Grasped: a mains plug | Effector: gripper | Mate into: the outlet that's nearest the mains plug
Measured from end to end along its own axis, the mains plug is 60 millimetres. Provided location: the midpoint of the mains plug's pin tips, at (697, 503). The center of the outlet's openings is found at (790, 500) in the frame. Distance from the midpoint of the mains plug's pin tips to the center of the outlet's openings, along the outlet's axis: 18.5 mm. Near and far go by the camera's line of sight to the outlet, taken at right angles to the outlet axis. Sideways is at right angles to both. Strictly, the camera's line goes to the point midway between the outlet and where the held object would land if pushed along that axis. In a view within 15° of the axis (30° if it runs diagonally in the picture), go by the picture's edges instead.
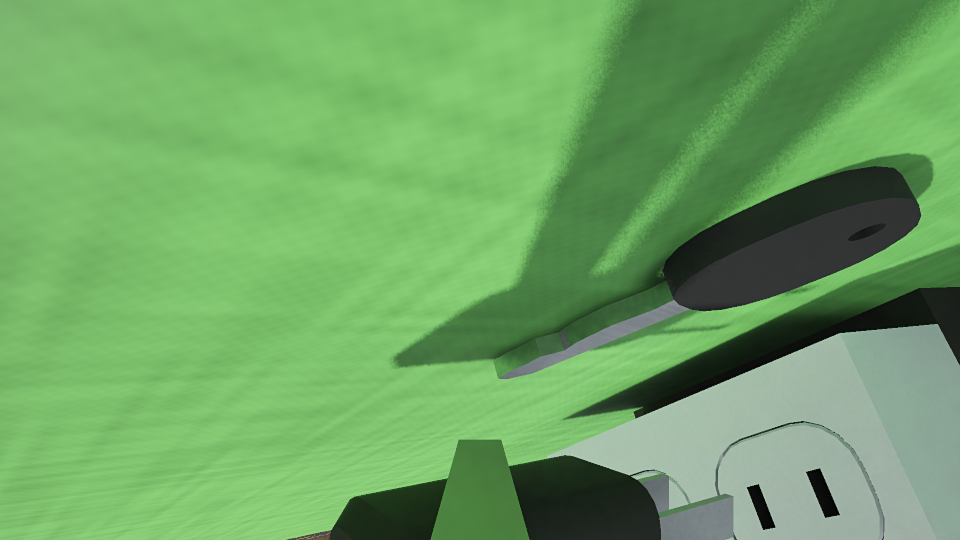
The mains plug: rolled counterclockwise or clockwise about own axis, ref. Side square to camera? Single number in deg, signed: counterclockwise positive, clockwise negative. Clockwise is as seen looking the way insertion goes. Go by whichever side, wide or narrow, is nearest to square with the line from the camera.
-28

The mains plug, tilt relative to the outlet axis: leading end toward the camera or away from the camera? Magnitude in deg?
0°

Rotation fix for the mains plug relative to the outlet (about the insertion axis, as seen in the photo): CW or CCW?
CCW

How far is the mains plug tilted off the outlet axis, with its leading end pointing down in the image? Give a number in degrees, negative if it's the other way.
0

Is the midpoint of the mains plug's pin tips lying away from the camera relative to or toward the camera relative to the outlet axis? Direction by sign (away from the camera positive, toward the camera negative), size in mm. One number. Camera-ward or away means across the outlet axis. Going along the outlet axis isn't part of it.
+3.4

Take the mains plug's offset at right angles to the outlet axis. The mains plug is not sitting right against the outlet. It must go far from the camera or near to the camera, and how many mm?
Near to the camera, by 3.4 mm.

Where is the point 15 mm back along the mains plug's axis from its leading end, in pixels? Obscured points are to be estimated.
(632, 521)

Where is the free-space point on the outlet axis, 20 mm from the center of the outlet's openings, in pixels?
(716, 524)

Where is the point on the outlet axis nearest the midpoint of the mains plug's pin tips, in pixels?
(722, 522)

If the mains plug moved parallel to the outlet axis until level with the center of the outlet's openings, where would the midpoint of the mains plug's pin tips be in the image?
(765, 483)

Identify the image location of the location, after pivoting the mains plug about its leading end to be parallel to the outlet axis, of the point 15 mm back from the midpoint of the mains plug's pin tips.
(632, 521)
